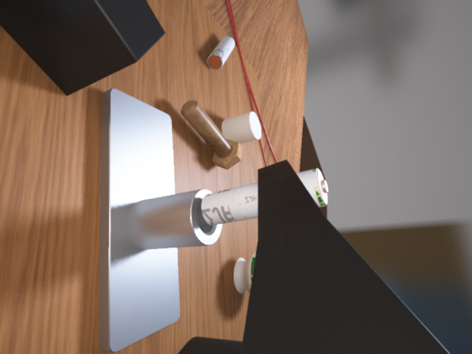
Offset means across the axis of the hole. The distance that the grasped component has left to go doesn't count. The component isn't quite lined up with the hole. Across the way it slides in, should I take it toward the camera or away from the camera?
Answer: away
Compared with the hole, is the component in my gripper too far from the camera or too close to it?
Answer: It's too close to the camera.
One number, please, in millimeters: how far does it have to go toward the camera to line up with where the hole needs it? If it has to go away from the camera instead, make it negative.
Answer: -1.8 mm
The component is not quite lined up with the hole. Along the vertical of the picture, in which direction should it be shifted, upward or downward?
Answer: Downward
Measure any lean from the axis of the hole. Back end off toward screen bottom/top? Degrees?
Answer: Toward screen top, 3.1°
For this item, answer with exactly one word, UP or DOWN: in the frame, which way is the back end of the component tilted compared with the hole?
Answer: UP
